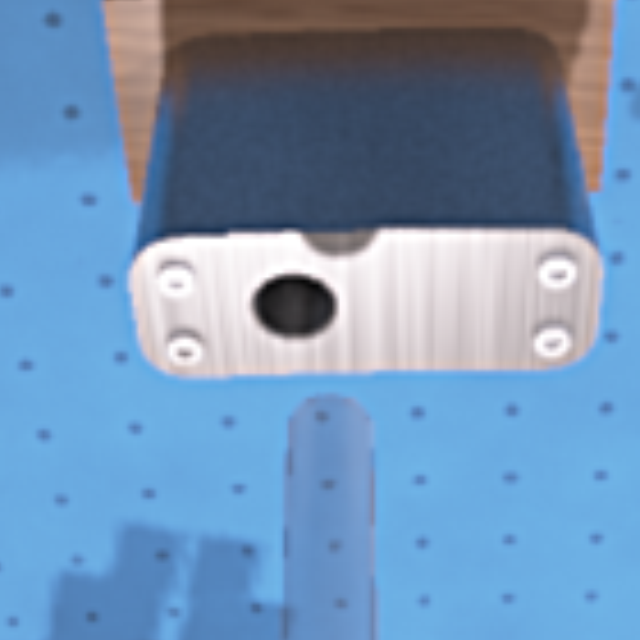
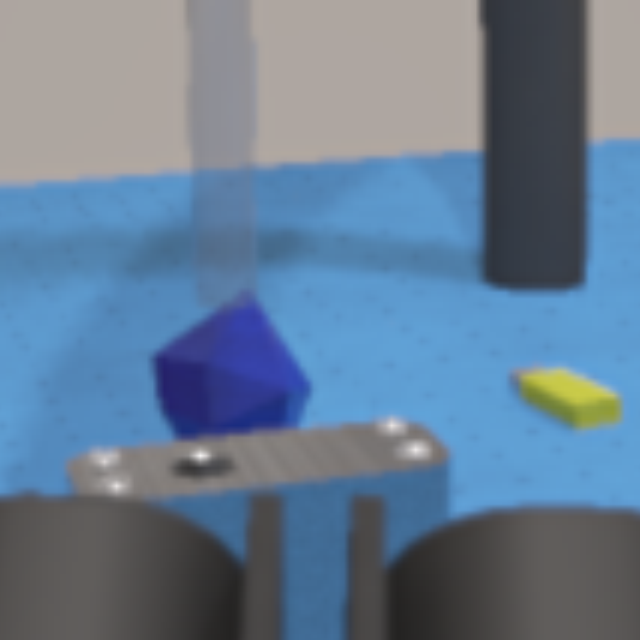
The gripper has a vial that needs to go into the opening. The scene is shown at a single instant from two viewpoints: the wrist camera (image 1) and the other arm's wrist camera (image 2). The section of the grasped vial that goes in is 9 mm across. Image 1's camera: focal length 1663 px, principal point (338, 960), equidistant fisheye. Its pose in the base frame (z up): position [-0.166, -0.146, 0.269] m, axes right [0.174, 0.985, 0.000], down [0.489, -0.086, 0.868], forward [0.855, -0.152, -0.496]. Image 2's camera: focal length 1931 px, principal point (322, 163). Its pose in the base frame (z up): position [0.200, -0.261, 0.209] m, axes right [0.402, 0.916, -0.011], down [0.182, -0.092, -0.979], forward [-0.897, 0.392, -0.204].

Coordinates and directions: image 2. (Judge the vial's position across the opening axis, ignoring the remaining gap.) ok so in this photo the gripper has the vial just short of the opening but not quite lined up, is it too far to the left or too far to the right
too far to the right
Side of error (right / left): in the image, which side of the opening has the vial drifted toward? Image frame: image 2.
Right
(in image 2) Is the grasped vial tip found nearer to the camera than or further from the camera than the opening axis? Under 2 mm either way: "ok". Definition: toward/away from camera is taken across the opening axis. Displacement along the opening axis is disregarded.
further
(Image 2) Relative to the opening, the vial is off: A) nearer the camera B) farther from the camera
B
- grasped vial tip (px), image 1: (330, 422)
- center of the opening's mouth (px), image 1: (294, 307)
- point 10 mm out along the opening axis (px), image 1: (292, 360)
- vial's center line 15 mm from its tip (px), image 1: (329, 520)
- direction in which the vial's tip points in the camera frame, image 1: [0.00, -0.87, 0.50]
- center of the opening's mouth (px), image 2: (202, 465)
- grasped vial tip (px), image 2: (225, 301)
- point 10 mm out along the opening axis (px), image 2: (200, 397)
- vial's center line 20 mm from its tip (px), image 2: (222, 162)
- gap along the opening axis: 23.1 mm
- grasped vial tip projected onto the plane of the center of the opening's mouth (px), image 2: (229, 457)
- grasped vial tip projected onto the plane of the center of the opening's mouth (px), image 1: (330, 293)
